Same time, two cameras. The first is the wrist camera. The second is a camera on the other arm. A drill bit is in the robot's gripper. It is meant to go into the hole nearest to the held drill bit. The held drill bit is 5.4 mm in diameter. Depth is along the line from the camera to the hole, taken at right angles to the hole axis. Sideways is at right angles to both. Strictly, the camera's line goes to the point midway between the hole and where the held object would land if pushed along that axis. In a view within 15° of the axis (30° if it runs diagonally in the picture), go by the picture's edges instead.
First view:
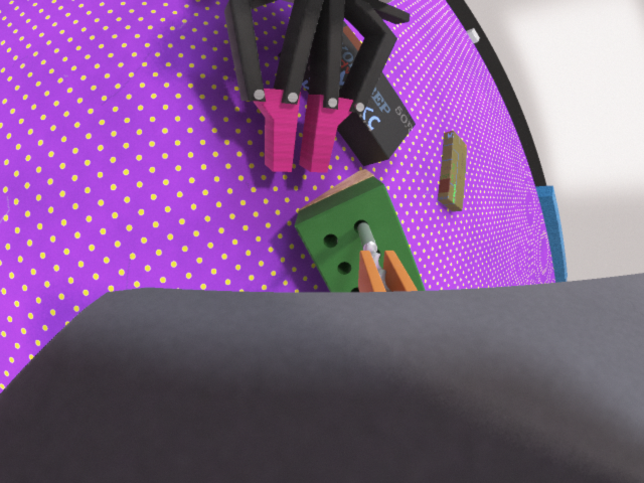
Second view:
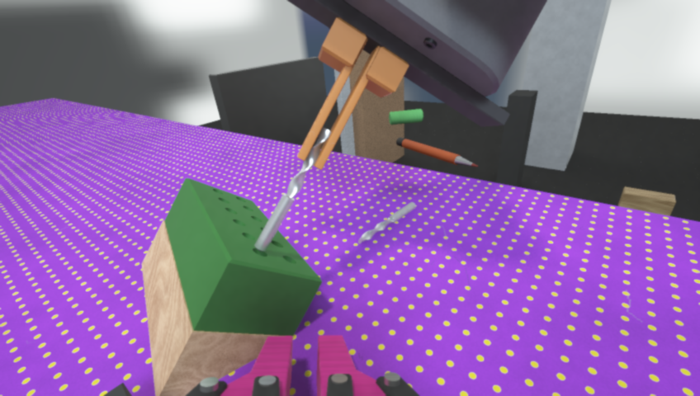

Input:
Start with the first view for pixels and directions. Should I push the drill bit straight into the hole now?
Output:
No. Shift the drill bit 1 mm left and 1 mm toward the camera. Then guide it straight in.
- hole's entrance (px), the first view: (361, 226)
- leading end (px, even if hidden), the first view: (363, 228)
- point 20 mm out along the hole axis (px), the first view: (367, 241)
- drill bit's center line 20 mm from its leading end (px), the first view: (368, 243)
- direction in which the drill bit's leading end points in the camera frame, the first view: [0.04, -0.36, 0.93]
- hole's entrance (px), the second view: (260, 252)
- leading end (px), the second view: (259, 248)
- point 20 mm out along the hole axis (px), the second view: (281, 211)
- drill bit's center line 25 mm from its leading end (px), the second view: (288, 198)
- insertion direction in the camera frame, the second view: [-0.47, 0.88, 0.07]
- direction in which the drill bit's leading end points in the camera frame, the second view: [-0.50, 0.86, 0.06]
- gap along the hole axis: 1 mm
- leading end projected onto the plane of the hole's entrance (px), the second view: (258, 251)
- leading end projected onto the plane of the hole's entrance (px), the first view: (363, 227)
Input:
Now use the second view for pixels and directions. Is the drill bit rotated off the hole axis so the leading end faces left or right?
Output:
left
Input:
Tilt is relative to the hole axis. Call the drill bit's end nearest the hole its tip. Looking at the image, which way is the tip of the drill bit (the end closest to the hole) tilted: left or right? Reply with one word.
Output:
left
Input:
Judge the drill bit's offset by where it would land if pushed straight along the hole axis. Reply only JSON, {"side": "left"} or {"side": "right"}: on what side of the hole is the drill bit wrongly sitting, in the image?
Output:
{"side": "left"}
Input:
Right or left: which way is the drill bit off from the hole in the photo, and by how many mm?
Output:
Left, 1 mm
